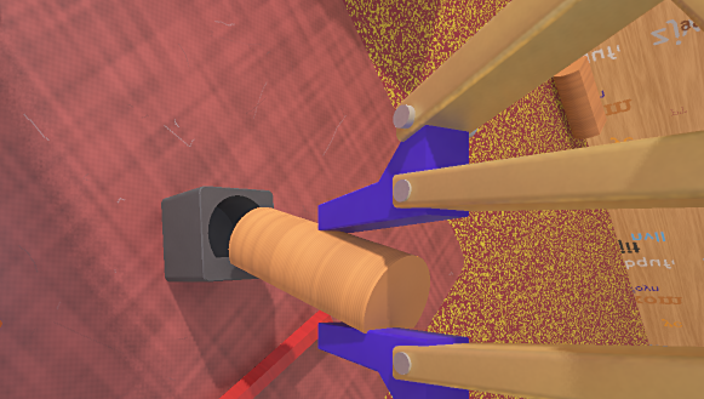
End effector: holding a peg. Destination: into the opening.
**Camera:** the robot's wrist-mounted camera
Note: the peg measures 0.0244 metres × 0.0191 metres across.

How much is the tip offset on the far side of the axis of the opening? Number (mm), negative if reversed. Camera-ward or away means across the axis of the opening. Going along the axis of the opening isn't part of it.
3

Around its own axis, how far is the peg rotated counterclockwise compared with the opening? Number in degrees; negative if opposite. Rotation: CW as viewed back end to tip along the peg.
-3

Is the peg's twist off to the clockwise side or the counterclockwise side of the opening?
clockwise

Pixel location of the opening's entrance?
(240, 234)

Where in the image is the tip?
(259, 243)

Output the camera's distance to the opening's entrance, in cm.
15.9 cm

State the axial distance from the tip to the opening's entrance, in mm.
5 mm

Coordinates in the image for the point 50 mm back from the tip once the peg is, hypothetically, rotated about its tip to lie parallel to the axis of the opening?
(388, 229)

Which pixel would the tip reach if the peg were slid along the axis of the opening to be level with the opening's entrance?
(249, 244)
